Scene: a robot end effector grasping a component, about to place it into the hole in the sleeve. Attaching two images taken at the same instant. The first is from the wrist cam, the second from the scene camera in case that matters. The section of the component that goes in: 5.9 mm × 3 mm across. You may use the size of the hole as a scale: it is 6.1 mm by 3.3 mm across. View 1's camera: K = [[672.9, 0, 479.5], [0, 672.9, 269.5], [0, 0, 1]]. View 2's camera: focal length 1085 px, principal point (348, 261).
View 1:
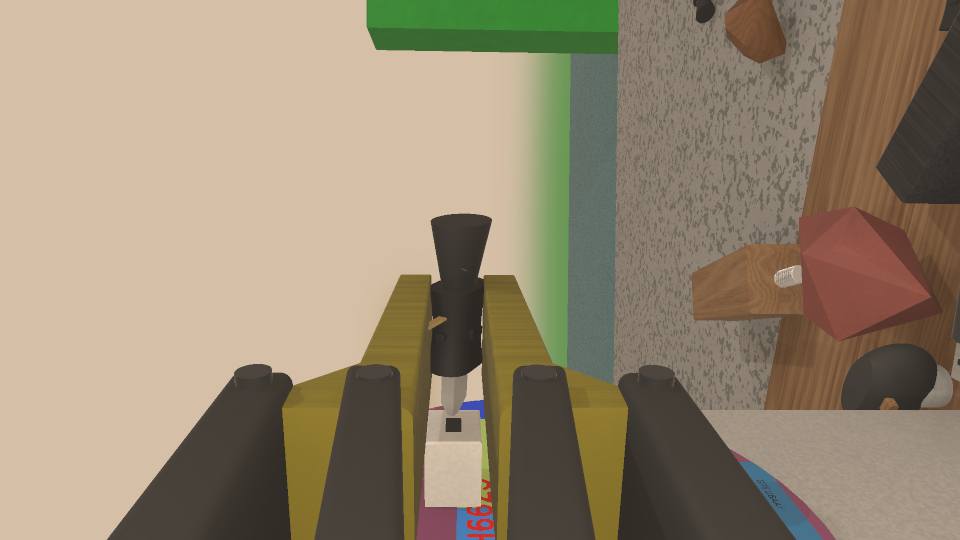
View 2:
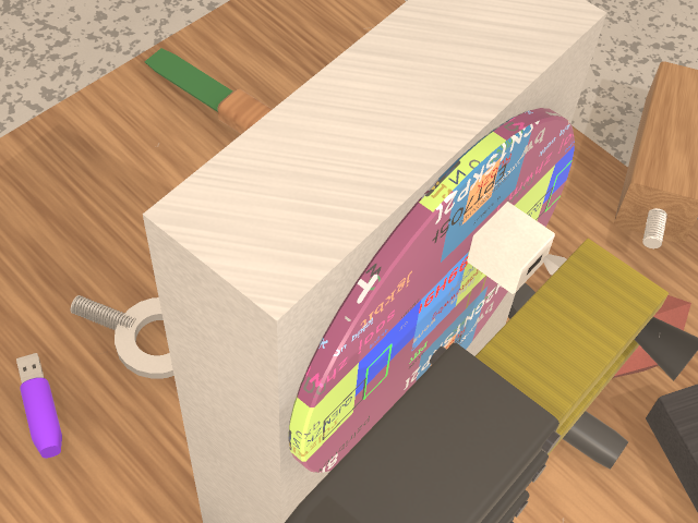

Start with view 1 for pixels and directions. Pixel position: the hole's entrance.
(453, 424)
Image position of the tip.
(453, 413)
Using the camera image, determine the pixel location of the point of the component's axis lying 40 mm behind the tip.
(461, 230)
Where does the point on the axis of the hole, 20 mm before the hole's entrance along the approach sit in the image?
(454, 335)
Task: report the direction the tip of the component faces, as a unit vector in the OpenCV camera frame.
[-0.05, 0.96, 0.27]
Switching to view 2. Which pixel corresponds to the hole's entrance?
(534, 264)
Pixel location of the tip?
(545, 257)
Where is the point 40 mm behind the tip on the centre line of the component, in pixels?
(681, 355)
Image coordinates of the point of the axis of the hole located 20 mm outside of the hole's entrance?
(602, 311)
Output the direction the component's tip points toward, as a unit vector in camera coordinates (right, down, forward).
[-0.75, -0.58, 0.30]
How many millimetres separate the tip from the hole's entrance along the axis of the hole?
1 mm
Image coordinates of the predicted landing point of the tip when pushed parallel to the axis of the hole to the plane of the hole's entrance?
(543, 255)
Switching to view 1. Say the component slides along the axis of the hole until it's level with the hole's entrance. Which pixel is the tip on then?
(453, 416)
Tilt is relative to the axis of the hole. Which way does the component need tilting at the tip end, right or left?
Right
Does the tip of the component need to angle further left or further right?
Further right
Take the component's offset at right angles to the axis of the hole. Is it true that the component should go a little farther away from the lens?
No
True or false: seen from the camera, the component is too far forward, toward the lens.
False
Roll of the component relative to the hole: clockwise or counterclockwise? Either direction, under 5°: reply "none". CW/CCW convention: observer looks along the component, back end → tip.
clockwise
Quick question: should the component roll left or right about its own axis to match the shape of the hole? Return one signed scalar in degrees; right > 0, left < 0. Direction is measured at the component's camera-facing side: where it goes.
28
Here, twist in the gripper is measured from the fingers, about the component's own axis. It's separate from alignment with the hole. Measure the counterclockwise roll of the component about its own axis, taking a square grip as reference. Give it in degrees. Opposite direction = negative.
-28
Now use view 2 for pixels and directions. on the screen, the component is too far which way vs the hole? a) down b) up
b
